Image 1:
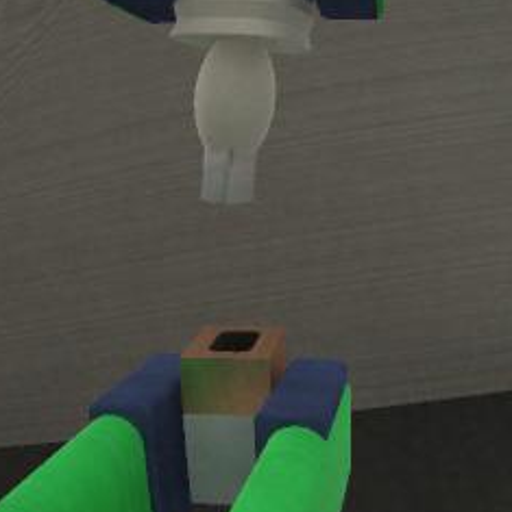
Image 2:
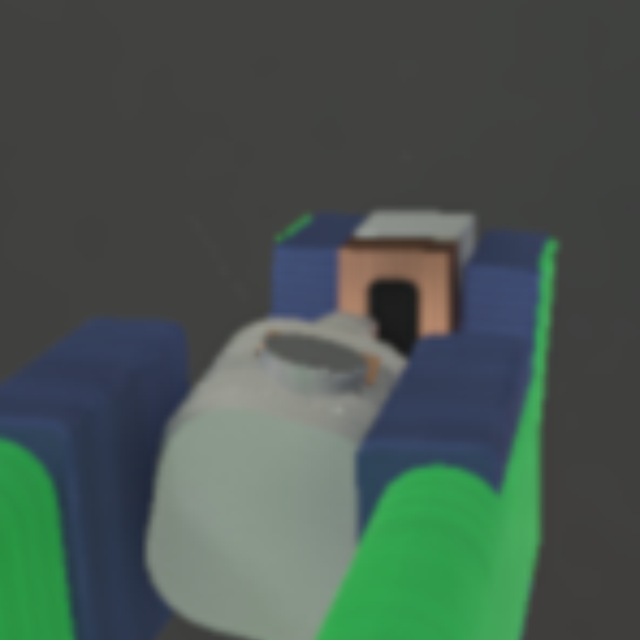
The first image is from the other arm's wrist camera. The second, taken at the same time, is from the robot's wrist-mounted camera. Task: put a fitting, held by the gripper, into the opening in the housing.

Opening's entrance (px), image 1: x=235, y=340
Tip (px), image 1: x=227, y=201
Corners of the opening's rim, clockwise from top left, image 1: x=223, y=330, x=260, y=331, x=248, y=351, x=208, y=350
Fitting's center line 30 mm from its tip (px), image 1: x=245, y=8
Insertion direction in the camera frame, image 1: [-0.03, 0.97, 0.25]
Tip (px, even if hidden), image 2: x=346, y=357
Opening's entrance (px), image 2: x=393, y=326
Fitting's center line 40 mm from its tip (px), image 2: x=280, y=499
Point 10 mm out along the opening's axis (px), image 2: x=378, y=349
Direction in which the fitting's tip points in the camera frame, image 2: [-0.02, -0.22, 0.98]
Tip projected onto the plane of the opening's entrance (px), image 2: x=382, y=306
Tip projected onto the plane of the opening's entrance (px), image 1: x=230, y=336
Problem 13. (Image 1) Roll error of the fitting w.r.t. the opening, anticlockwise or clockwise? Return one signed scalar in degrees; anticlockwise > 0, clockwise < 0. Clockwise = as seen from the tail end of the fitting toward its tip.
-13.8
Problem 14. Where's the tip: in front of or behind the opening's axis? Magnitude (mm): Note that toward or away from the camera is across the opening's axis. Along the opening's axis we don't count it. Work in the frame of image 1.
Behind, 2.7 mm
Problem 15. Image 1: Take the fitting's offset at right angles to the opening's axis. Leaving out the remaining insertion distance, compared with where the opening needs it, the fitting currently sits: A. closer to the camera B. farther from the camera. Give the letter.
B
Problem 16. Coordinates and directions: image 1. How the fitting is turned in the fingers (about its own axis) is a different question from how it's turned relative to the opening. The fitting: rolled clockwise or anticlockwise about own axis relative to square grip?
Clockwise
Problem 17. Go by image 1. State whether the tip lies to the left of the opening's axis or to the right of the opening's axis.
Left
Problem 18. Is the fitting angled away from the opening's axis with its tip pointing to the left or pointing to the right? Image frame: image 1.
Left
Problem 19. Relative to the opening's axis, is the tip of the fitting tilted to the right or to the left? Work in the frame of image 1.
Left
